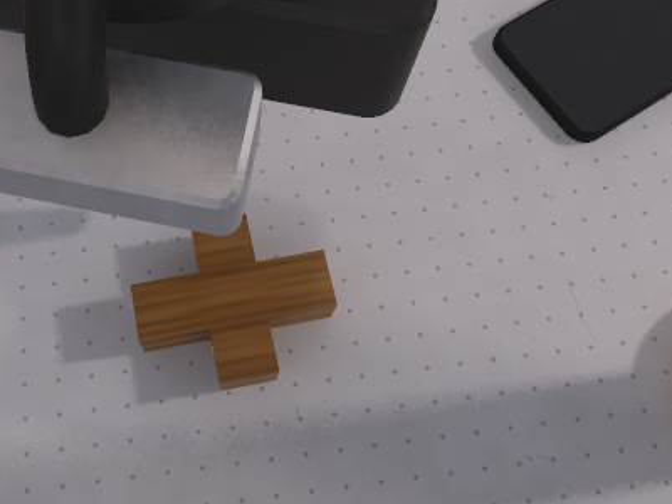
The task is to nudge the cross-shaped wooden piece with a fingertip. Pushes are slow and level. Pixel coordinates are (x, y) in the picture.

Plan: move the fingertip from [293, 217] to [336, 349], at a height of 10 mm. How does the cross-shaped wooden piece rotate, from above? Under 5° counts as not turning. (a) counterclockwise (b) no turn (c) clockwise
c
